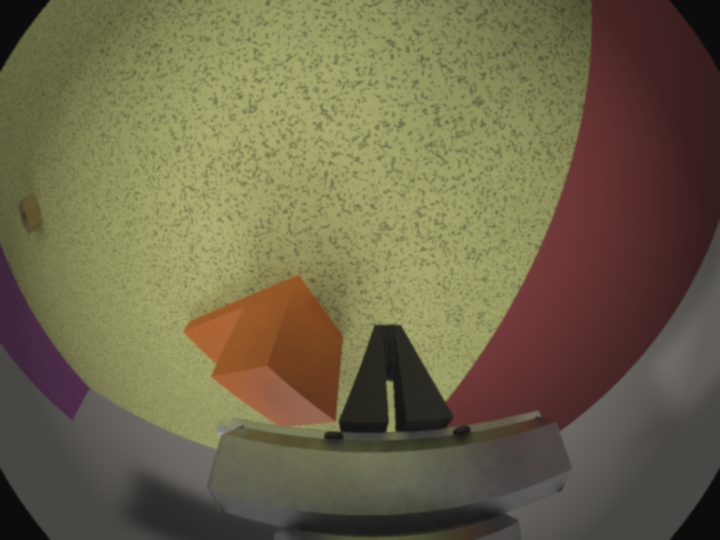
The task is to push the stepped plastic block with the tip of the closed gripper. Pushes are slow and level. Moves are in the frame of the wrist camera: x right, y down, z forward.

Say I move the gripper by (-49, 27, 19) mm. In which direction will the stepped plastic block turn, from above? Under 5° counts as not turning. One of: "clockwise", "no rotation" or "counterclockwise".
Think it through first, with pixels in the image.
The push goes from (386, 334) to (288, 372).
In the image, it goes mostly left.
The center of mass is at (270, 350). Projected to the push's height, it's at (260, 381).
The push's line passes through the center of mass.
Pushing left, through the center of mass, slides it with almost no turn.
Answer: no rotation
